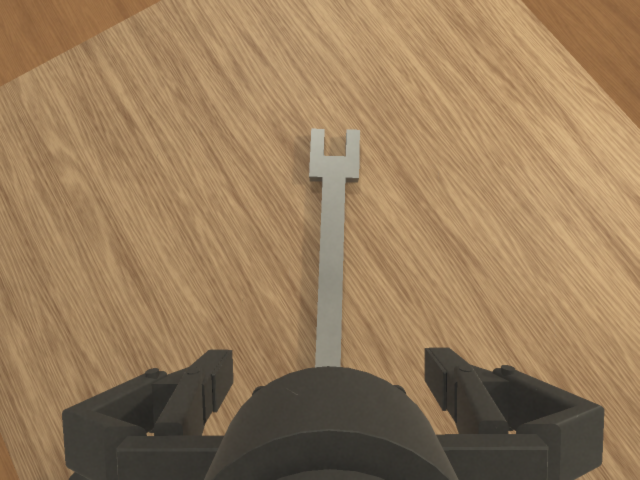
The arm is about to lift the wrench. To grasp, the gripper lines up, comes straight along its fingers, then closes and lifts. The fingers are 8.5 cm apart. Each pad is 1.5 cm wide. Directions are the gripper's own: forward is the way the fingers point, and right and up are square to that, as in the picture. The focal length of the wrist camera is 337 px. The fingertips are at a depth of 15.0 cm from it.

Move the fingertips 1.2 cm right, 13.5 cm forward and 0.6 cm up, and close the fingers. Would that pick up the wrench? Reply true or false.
true

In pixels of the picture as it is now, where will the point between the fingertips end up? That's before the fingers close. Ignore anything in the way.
(340, 287)
